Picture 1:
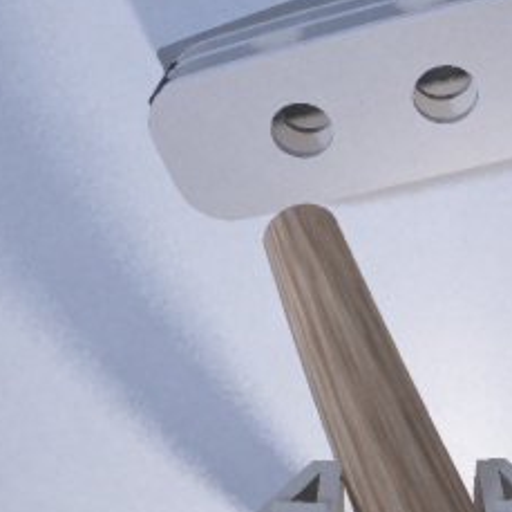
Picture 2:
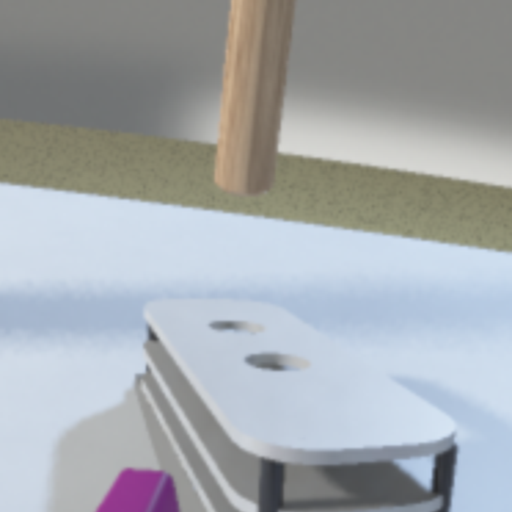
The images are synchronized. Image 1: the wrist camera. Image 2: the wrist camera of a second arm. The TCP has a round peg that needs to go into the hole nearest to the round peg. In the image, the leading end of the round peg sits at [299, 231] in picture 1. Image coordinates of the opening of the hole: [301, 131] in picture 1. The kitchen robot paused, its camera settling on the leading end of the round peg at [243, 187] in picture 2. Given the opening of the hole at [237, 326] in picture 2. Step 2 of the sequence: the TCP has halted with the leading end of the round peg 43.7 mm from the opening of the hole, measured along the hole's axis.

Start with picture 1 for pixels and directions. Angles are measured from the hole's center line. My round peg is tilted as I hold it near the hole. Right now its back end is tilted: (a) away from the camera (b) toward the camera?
b
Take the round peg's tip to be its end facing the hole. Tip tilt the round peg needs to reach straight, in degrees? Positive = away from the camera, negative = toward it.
-6°
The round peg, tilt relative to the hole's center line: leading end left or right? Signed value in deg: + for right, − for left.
-18
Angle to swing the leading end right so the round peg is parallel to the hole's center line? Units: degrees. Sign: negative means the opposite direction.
+18
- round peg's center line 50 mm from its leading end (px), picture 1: [363, 391]
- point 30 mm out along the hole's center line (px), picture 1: [288, 193]
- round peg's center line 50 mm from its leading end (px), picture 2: [261, 24]
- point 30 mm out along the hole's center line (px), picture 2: [243, 231]
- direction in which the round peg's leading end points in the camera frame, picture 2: [-0.15, 0.88, 0.46]
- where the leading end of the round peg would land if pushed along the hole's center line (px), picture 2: [234, 329]
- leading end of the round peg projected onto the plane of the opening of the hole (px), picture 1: [316, 133]
